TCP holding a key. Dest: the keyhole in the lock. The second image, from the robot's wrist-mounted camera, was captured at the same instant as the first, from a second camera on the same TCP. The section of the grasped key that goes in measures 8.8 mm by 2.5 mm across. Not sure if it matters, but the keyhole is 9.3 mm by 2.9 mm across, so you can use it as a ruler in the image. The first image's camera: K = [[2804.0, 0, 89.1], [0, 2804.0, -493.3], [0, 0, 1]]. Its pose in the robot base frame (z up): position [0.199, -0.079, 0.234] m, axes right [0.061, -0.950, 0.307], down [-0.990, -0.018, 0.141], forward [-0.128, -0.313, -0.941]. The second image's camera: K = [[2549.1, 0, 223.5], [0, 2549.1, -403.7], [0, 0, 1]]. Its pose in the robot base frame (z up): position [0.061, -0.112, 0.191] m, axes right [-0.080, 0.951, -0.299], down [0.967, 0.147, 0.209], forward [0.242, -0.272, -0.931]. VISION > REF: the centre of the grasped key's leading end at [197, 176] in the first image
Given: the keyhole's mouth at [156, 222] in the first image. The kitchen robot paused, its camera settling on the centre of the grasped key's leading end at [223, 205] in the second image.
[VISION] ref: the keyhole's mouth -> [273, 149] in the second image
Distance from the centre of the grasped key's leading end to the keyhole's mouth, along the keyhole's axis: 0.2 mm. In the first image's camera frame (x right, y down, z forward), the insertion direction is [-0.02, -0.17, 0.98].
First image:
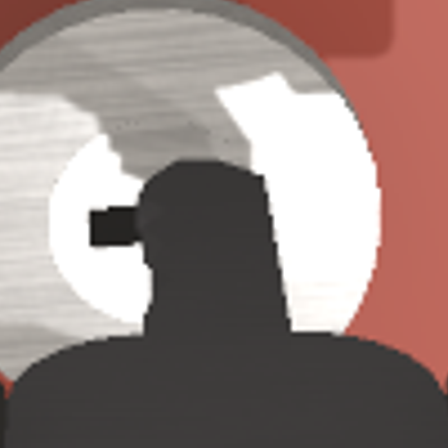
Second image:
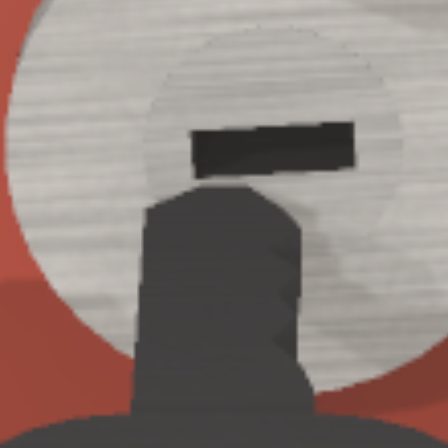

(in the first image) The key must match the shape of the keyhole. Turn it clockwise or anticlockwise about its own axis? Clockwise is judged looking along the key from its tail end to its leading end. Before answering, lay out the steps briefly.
Across its leading end, its midline runs from [177, 176] to [216, 175]
Matched to the keyhole, that would run from [177, 178] to [216, 174]
So it's rolled about 4° clockwise
=> anticlockwise
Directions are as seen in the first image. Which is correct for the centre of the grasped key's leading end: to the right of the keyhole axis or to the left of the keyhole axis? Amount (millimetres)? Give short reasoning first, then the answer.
Leading end at [197, 176], keyhole at [156, 222]
Gap along the axis ≈ 0.2 mm
Pushed straight in, it lands at [197, 175]
Its miss has a component of 45.6 px to the right
Scale that way ≈ 14.72 px/mm
Offset = 45.6 / 14.72 = 3.1 mm
=> 3.1 mm right
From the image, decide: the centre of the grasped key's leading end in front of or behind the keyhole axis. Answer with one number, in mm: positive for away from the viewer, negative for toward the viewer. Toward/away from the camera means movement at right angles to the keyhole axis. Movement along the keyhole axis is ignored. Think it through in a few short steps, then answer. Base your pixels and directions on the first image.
The first image: leading end at [197, 176], keyhole at [156, 222]
The second image: leading end at [223, 205], keyhole at [273, 149]
Let g be the gap along the axis, d the offset away from the first image's camera, and s the offset to the right in the first image
s ≈ 3.1 mm
In the first image it looks -2.8 mm out along the axis: 0.41 g + 0.91 d - 0.02 s = -2.8
In the second image it looks 3.1 mm out along the axis: 0.4 g - 0.91 d + 0.06 s = 3.1
Solving: g = 0.2 mm, d = -3.1 mm
=> -3.1
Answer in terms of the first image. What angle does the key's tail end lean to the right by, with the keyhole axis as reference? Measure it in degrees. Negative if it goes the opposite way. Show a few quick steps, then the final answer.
Leading end at [197, 176]
30 mm back along its center line: [222, 391]
If it were straight, that would be at [226, 390]
The difference has a component of 4.7 px to the left
At about 17.47 px/mm, that's 4.7 / 17.47 = 0.3 mm
Its tail end leans asin(0.3 / 30) = 1° that way, so its leading end points to the right
=> -1
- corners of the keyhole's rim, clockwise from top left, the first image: [87, 208], [222, 196], [226, 236], [90, 248]
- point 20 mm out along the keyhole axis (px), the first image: [170, 362]
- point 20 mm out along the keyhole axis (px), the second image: [277, 317]
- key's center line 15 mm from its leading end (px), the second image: [223, 332]
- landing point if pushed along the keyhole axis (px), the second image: [224, 204]
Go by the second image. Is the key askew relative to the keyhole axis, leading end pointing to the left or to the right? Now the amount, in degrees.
1° left
